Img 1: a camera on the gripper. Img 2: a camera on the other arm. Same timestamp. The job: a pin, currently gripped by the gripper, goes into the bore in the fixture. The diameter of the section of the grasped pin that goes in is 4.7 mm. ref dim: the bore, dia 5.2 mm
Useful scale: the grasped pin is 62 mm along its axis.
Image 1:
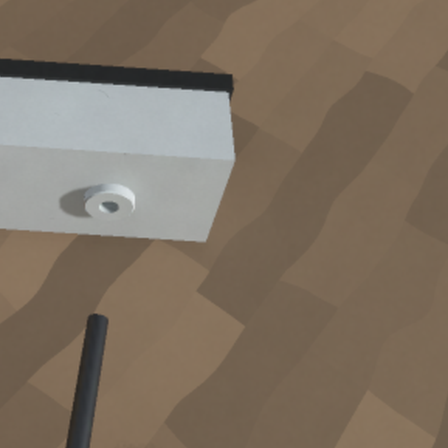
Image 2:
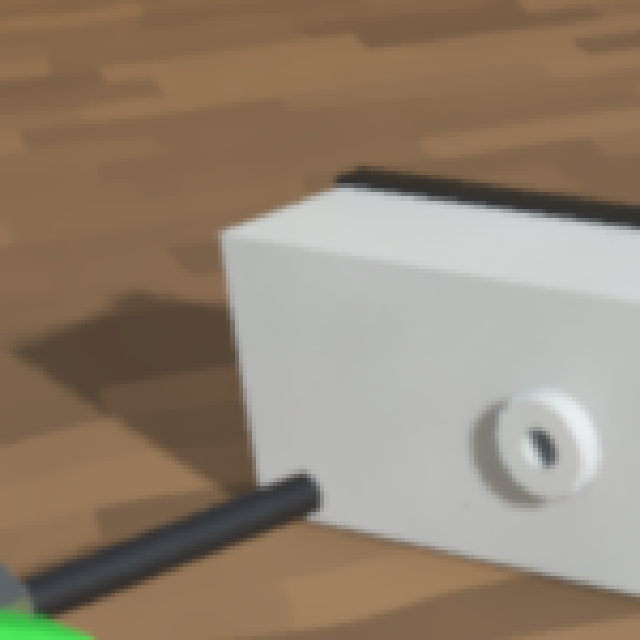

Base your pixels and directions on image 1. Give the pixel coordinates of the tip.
[98, 319]

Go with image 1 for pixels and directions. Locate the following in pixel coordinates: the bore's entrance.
[109, 207]

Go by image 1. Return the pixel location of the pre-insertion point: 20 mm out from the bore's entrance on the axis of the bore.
[107, 274]

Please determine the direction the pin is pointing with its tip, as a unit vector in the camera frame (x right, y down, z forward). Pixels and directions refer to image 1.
[0.16, -0.79, 0.60]

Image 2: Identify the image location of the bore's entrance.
[539, 449]

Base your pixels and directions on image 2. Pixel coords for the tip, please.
[307, 492]

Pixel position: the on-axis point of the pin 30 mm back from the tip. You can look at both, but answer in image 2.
[72, 585]

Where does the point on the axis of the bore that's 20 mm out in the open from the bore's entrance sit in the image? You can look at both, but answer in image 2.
[428, 509]

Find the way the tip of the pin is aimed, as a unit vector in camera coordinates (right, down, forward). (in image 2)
[0.62, -0.34, 0.71]

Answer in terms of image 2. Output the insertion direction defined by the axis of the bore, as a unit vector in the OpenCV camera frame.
[0.52, -0.39, 0.76]

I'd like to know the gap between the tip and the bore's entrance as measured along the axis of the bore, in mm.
36 mm

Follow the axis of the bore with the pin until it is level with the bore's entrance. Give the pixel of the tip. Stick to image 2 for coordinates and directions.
[517, 386]

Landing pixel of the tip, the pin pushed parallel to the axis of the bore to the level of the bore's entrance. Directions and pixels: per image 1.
[102, 189]

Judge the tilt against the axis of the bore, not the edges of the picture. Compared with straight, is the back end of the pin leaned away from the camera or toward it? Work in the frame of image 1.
Toward the camera

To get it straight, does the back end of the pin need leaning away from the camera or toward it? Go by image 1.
Away from the camera

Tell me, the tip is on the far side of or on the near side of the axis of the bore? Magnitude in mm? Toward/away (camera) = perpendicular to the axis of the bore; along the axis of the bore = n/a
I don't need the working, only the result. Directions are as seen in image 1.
near side, 8 mm

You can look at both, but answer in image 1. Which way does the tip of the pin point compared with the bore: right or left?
Right

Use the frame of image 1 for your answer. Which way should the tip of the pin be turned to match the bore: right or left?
Left
